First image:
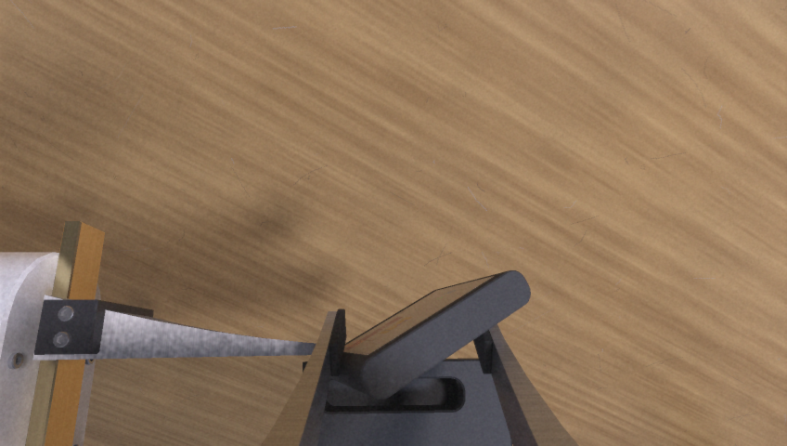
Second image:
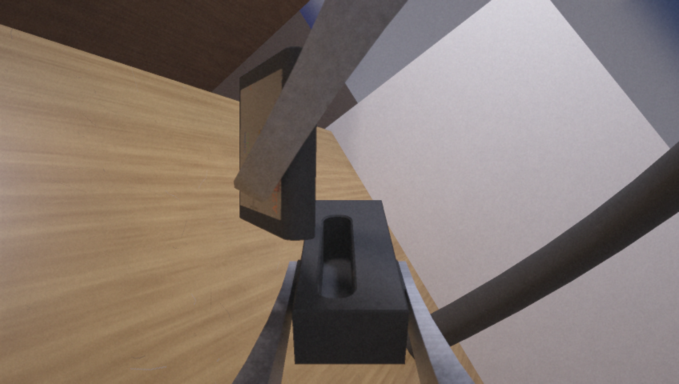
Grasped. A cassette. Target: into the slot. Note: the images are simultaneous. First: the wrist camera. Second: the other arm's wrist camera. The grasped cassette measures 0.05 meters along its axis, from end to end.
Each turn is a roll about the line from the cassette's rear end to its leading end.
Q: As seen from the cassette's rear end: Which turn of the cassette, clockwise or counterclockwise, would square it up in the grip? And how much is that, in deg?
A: 29° clockwise
